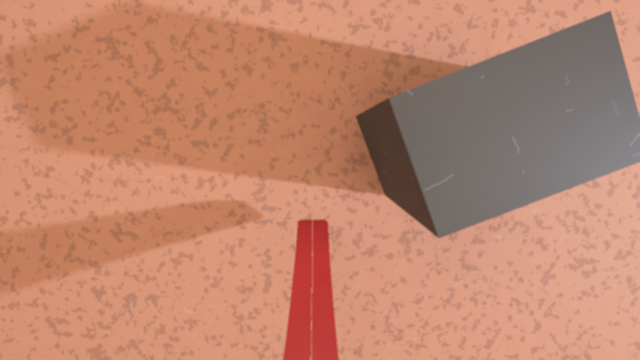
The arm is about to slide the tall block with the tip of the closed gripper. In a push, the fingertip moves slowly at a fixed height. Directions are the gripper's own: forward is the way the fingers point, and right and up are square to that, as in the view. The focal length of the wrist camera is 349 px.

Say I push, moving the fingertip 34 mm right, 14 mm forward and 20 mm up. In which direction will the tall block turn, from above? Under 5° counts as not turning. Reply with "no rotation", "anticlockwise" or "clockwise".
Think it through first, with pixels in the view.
The push goes from [312, 225] to [404, 161].
In the view, it goes mostly right.
The center of mass is at [462, 131]. Projected to the push's height, it's at [442, 132].
The push's line passes through the center of mass.
Pushing right, through the center of mass, slides it with almost no turn.
Answer: no rotation
